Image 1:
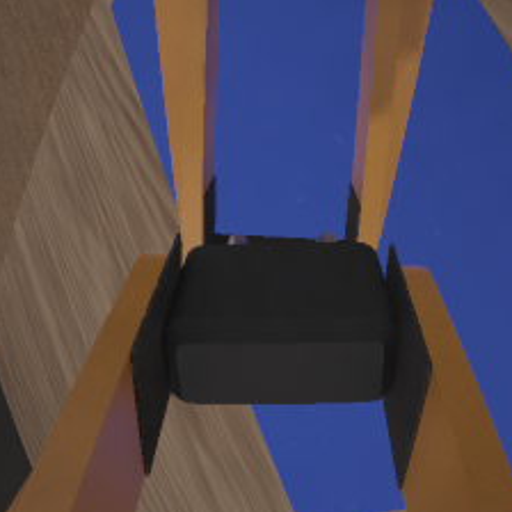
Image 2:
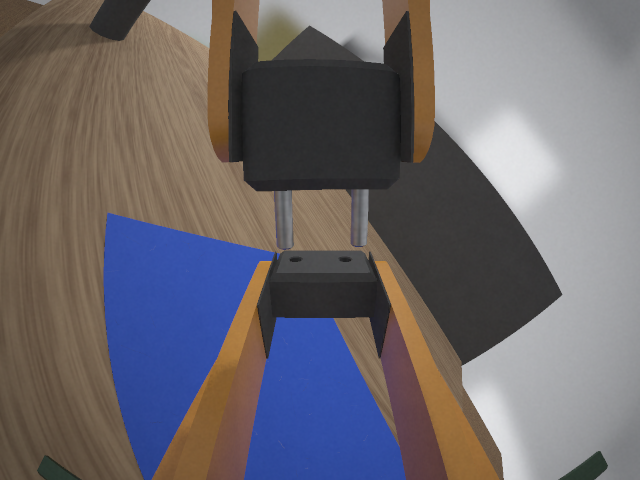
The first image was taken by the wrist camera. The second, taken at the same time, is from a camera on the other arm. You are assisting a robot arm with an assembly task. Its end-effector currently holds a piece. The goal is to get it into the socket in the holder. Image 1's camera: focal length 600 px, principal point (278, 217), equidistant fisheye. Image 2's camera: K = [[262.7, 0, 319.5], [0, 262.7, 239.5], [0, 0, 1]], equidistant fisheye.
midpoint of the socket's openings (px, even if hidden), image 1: (279, 316)
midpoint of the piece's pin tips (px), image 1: (282, 241)
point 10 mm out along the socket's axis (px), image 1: (278, 338)
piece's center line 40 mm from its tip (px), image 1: (280, 353)
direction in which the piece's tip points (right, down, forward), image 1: [0.01, -0.40, 0.92]
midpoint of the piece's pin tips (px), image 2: (322, 246)
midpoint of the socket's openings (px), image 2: (320, 259)
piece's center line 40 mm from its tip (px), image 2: (320, 86)
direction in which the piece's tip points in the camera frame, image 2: [0.01, 0.95, 0.31]
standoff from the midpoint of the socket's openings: 16 mm
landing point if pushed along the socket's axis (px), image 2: (322, 298)
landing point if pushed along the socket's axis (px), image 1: (283, 212)

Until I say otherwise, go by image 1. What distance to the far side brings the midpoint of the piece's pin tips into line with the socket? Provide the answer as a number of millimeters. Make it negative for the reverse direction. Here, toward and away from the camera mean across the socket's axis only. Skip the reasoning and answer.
29

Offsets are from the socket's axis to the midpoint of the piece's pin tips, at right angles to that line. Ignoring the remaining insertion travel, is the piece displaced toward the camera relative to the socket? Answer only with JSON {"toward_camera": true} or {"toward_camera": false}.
{"toward_camera": true}

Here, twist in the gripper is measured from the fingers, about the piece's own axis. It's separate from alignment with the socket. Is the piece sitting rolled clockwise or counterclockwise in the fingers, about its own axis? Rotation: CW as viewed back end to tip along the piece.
counterclockwise

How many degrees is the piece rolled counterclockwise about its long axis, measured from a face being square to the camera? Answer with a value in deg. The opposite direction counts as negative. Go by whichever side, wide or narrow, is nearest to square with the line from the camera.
2

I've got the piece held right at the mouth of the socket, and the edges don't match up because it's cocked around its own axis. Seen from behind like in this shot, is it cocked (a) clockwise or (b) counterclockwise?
b

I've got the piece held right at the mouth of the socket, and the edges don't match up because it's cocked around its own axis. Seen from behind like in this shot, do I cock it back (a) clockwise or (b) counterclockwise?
a

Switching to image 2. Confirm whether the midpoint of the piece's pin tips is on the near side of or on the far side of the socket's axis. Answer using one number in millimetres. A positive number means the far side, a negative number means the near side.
-29

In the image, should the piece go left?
Yes

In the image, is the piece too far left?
No
